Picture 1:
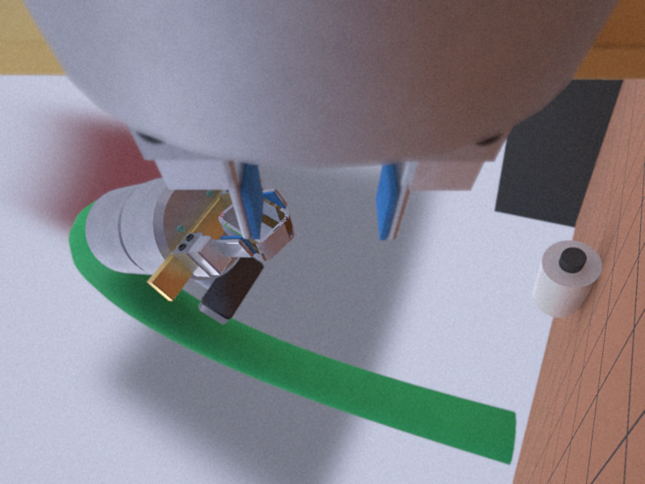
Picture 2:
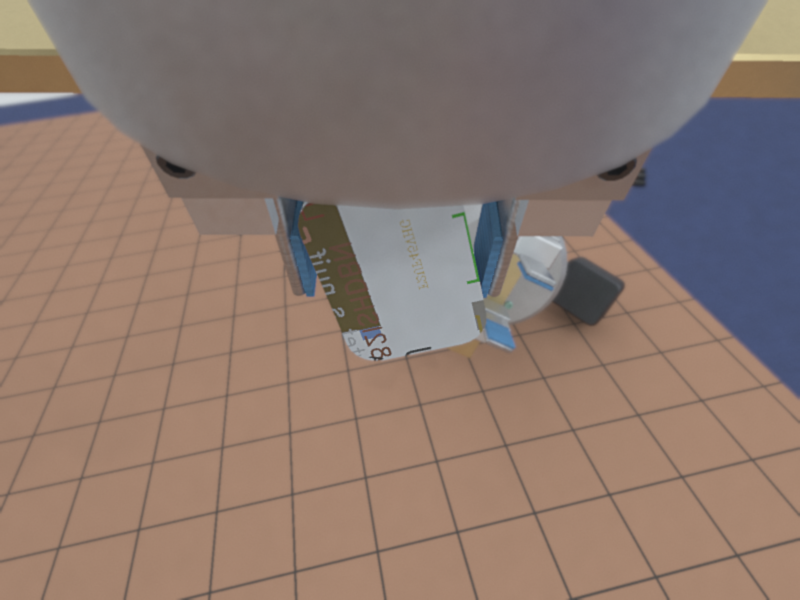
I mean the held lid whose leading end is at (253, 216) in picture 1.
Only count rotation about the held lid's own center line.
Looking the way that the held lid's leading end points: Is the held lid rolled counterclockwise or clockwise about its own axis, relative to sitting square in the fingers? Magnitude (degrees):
Counterclockwise, 15 degrees

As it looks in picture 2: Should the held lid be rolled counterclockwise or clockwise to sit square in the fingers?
Clockwise

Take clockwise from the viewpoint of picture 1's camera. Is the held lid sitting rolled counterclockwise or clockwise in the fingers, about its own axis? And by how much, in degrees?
Clockwise, 15 degrees
